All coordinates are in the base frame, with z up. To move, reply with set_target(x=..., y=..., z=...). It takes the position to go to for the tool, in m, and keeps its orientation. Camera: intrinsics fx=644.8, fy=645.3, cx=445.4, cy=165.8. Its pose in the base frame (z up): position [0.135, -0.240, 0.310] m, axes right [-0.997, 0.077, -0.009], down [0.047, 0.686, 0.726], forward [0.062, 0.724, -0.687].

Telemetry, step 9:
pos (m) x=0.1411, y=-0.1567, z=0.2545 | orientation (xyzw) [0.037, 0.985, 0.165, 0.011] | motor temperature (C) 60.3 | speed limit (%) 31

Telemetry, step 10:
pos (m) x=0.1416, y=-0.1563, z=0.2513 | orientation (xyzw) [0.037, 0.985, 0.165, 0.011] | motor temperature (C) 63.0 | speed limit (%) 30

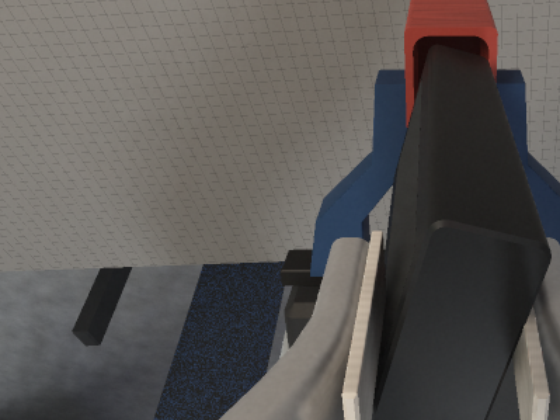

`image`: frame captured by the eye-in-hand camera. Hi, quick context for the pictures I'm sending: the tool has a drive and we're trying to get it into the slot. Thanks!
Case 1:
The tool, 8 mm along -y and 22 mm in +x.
set_target(x=0.1636, y=-0.1643, z=0.2513)

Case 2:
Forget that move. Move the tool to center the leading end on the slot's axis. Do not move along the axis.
set_target(x=0.1388, y=-0.1567, z=0.2510)
